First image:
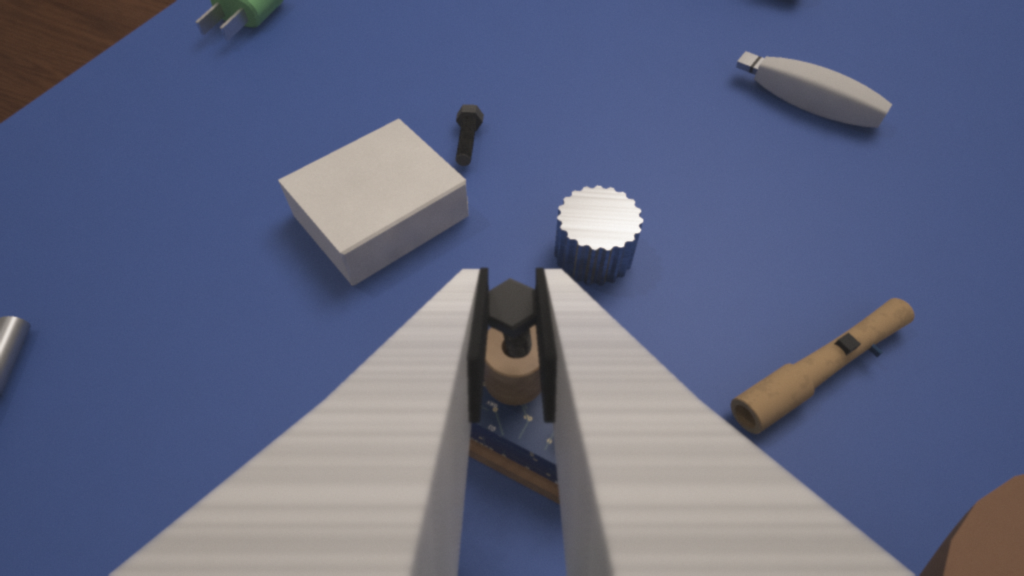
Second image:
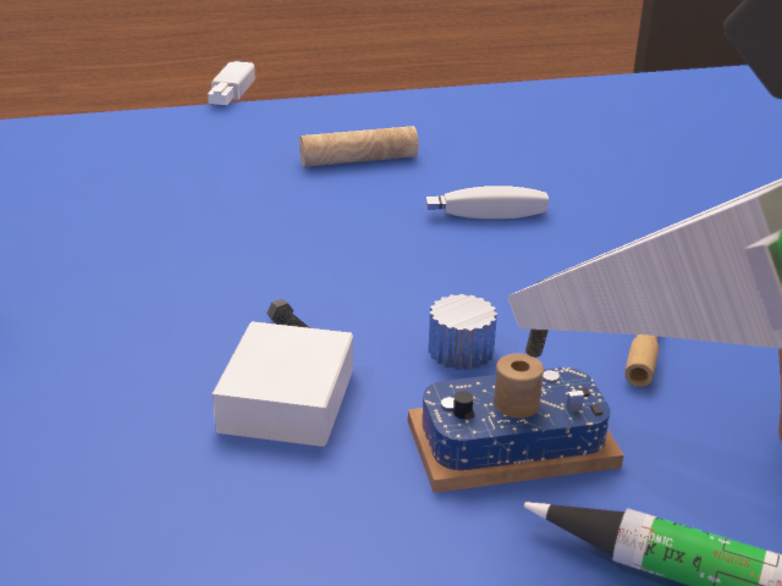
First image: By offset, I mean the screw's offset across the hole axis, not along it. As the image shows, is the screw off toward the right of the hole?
Yes

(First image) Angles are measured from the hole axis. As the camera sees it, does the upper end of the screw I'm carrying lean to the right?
No

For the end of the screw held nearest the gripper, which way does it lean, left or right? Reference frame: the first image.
left

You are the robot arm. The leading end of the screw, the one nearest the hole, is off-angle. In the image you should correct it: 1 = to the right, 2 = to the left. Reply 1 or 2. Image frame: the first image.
2

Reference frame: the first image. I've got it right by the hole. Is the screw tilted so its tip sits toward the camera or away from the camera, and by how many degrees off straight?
Tip away from the camera, 12°

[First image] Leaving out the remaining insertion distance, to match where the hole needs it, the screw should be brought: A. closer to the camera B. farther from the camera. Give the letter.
B

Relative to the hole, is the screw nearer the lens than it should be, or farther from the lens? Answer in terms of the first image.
Nearer

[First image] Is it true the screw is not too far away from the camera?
Yes
